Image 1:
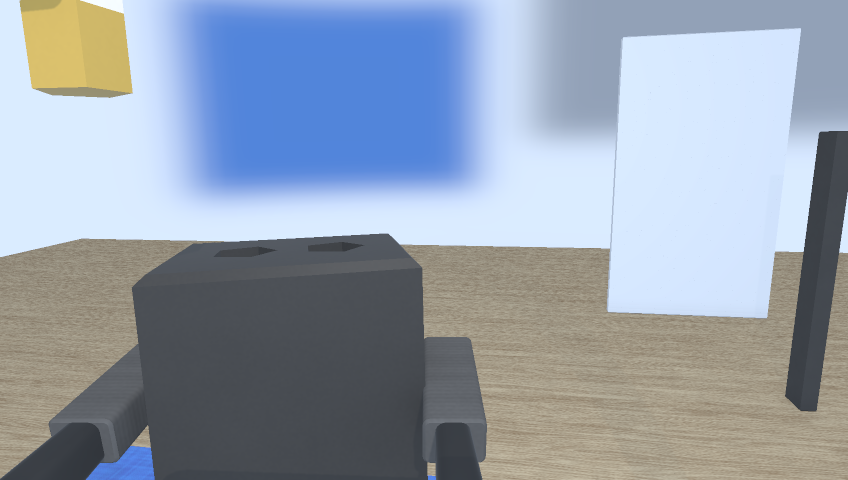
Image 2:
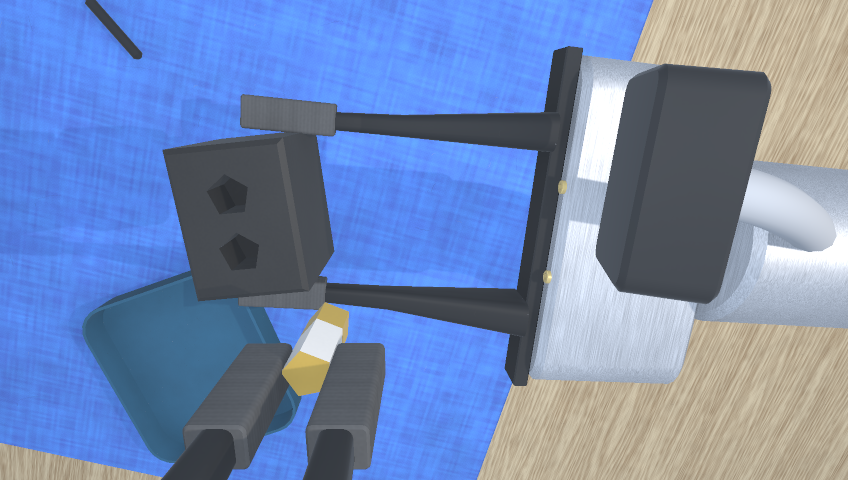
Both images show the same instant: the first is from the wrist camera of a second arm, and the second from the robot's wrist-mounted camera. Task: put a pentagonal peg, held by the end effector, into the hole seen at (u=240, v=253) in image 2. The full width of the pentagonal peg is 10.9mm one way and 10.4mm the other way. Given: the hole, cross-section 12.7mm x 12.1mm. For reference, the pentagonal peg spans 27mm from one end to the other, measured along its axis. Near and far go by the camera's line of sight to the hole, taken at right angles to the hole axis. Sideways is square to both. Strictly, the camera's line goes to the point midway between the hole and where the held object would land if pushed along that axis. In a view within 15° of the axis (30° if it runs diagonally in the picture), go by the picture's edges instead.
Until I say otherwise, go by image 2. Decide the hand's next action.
Roll the pentagonal peg 7 degrees clockwise, as seen from its back end. Shift the pentagonal peg 33.1 mm left and 10.4 mm up in the image. Then slide it straight in.
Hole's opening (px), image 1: (244, 252)
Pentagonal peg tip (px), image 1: (83, 92)
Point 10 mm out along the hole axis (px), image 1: (240, 203)
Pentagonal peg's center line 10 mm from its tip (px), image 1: (73, 12)
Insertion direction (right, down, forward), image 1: [0.03, 0.99, 0.16]
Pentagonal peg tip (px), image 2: (330, 321)
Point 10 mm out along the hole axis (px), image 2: (228, 263)
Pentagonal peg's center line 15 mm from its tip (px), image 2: (318, 348)
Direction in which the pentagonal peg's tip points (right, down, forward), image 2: [0.01, -0.27, 0.96]
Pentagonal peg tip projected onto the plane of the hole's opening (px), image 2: (347, 284)
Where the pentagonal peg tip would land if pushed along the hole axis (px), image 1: (109, 297)
